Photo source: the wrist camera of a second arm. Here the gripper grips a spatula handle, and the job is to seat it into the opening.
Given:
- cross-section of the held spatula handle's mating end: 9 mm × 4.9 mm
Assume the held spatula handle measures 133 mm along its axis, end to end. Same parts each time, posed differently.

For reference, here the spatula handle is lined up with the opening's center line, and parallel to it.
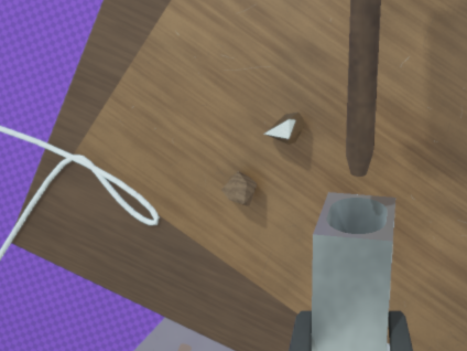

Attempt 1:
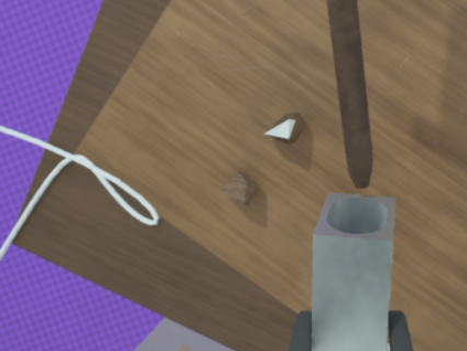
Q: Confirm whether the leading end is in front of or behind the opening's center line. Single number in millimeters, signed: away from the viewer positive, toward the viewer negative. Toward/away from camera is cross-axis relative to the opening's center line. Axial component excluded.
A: 8.8
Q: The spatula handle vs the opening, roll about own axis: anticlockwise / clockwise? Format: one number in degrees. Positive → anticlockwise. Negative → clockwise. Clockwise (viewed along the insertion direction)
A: 1
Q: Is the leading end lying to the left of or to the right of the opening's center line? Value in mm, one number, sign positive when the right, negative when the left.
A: 0.7
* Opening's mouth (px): (357, 214)

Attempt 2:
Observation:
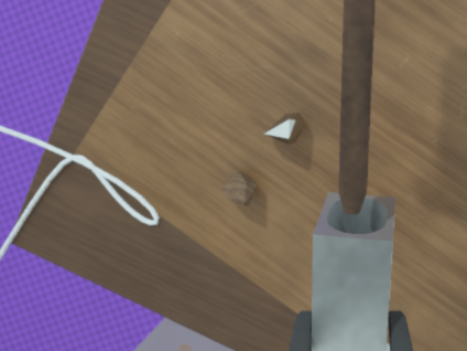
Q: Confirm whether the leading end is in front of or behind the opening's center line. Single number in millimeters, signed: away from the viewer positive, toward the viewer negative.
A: -5.8
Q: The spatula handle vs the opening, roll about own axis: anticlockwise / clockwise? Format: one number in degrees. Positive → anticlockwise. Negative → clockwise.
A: 3
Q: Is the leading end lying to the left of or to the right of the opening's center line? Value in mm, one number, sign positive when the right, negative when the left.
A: -1.0
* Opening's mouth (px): (357, 214)

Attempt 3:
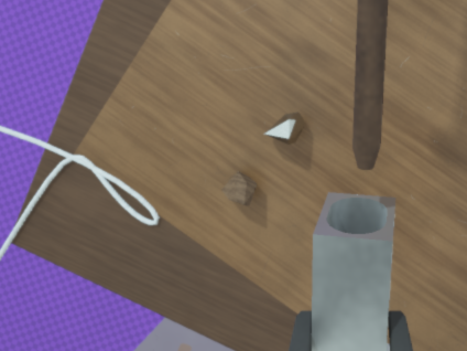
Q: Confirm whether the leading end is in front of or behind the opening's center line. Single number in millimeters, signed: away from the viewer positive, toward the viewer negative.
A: -1.0
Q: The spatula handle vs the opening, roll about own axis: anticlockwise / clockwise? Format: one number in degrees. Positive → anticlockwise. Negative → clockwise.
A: 0
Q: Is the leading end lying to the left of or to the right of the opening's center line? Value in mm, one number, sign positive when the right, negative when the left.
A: 1.2
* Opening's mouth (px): (357, 214)
